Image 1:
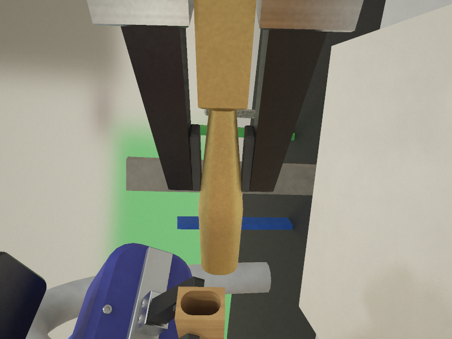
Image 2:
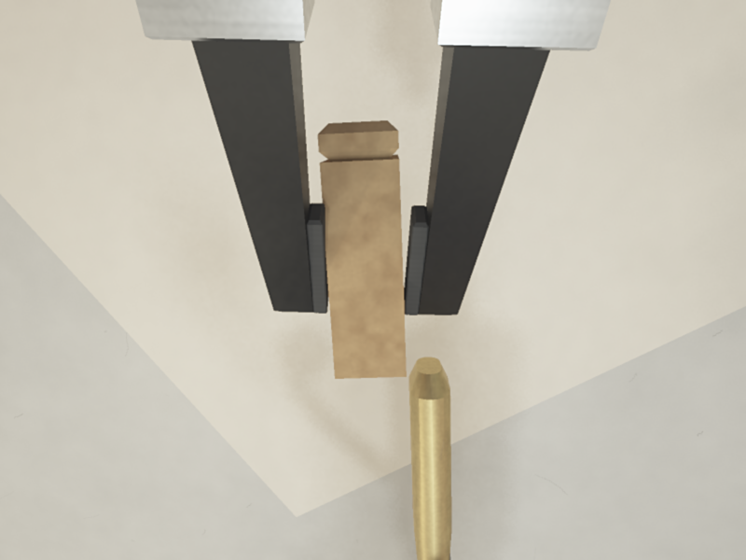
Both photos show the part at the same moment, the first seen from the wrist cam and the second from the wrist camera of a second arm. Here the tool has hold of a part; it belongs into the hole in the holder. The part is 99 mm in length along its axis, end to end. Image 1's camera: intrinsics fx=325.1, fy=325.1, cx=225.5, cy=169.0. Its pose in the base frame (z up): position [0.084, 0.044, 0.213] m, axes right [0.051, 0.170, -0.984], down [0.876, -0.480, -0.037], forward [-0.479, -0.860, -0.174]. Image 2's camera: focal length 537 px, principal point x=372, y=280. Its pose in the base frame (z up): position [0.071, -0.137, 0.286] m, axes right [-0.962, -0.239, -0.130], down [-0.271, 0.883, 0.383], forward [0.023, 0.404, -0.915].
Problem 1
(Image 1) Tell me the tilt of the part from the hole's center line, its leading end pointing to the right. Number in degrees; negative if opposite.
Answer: 0
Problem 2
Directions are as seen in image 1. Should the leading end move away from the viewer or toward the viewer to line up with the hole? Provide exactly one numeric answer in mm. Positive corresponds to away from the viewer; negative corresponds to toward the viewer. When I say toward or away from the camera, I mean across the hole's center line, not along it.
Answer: -10
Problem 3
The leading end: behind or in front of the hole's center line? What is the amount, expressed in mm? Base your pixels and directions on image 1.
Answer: behind, 10 mm
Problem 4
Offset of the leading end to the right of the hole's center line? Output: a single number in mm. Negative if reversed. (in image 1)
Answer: 7
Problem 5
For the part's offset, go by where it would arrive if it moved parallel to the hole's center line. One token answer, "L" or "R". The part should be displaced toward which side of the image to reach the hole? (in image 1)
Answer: L
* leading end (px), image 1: x=219, y=269
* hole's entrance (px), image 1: x=200, y=302
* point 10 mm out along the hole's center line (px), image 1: x=200, y=290
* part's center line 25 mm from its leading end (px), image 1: x=220, y=230
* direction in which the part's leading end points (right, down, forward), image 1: [-0.02, 0.72, 0.69]
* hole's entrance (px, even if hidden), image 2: x=372, y=356
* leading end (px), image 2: x=428, y=365
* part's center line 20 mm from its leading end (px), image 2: x=430, y=453
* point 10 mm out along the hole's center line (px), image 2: x=374, y=405
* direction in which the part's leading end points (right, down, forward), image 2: [-0.05, -0.96, -0.26]
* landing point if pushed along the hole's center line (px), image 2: x=428, y=341
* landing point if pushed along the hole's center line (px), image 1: x=219, y=275
